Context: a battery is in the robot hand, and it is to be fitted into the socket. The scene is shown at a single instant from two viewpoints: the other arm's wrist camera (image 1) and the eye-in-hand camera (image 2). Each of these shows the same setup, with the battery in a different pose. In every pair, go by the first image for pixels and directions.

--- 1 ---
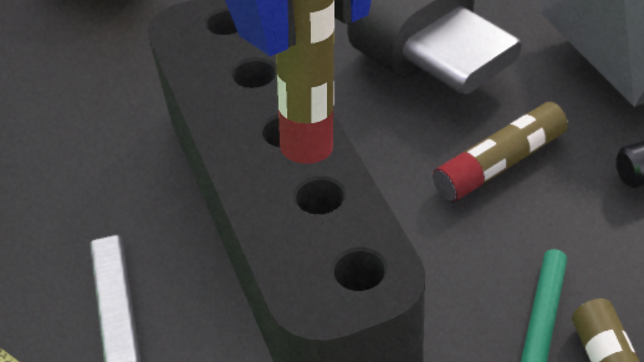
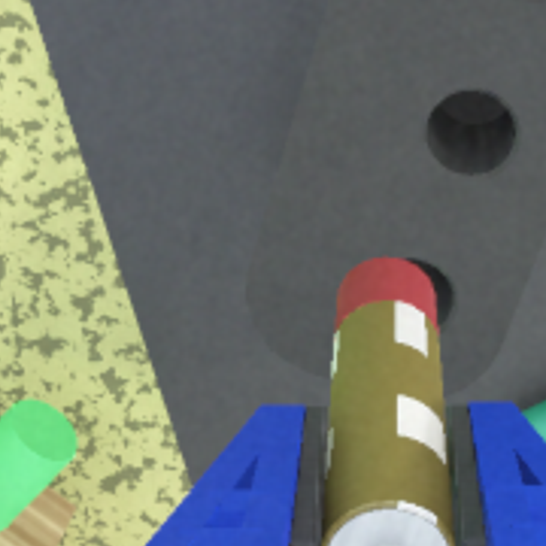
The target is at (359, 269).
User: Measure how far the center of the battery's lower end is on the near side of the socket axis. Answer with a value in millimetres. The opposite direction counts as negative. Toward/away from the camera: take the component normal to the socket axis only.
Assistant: -10.8
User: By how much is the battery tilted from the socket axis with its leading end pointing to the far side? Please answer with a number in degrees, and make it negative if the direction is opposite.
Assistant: -3
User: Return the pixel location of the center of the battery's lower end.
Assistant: (306, 147)

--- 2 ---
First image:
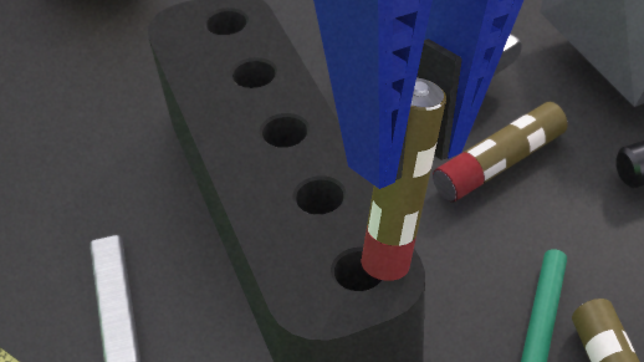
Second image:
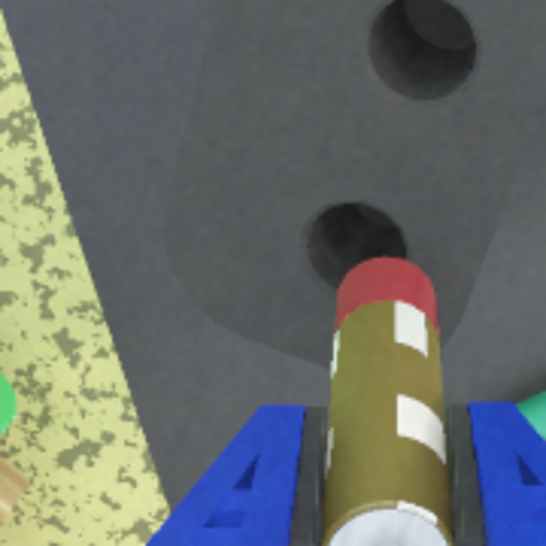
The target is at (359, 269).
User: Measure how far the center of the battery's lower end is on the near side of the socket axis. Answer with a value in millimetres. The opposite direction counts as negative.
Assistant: 0.9
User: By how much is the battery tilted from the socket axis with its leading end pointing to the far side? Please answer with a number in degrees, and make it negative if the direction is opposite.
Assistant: -7
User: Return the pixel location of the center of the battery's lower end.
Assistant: (385, 264)

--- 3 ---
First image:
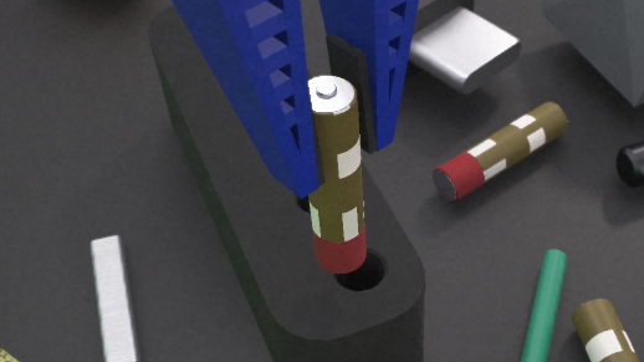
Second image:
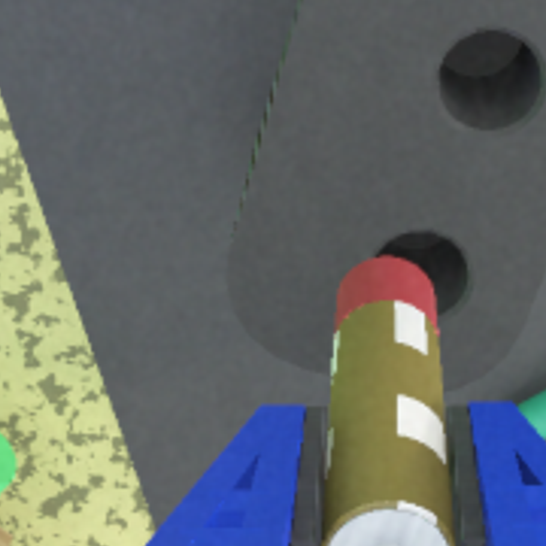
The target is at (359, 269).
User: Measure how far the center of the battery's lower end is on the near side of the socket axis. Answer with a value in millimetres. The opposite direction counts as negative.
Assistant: 1.5
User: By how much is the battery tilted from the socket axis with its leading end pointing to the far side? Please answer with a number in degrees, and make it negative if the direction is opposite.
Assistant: 0
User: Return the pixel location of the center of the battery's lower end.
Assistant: (341, 255)
